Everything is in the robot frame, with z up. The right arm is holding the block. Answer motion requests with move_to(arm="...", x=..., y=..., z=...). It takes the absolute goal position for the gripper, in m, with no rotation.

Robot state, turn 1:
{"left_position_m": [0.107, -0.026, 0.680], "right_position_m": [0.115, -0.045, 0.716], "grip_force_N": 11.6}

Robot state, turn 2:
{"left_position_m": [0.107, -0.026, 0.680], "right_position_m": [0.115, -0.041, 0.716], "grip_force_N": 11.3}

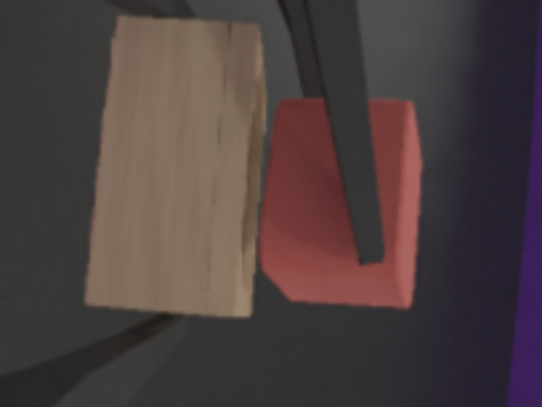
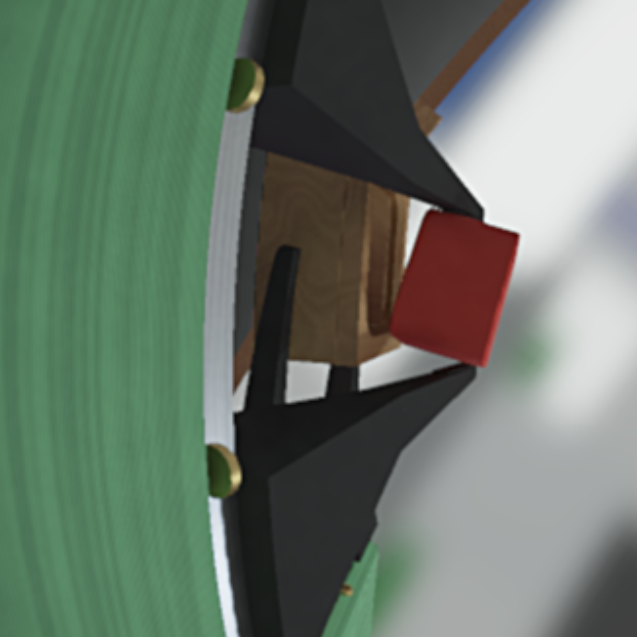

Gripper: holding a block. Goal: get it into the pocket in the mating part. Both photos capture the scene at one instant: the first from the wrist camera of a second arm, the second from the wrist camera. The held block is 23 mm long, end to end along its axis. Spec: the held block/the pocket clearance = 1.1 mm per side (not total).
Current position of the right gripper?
[0.115, -0.041, 0.716]
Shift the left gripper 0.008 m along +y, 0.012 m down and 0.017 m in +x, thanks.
move_to(arm="left", x=0.124, y=-0.018, z=0.668)
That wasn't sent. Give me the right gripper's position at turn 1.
[0.115, -0.045, 0.716]
